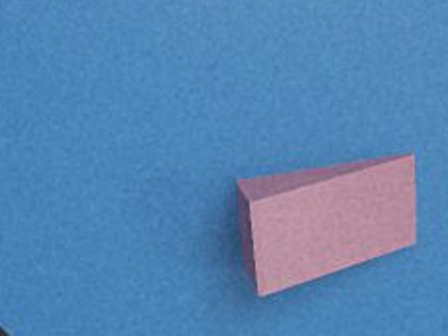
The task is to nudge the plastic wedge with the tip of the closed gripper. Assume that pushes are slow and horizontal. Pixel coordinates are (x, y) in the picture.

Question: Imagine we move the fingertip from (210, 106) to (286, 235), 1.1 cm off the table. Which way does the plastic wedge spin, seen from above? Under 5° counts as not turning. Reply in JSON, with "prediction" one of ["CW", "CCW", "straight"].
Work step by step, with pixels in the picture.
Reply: In the picture, it goes mostly down.
The center of mass is at (309, 222).
The push's line passes left of the center of mass.
Pushing down, left of the center of mass, turns it counterclockwise.
Answer: {"prediction": "CCW"}
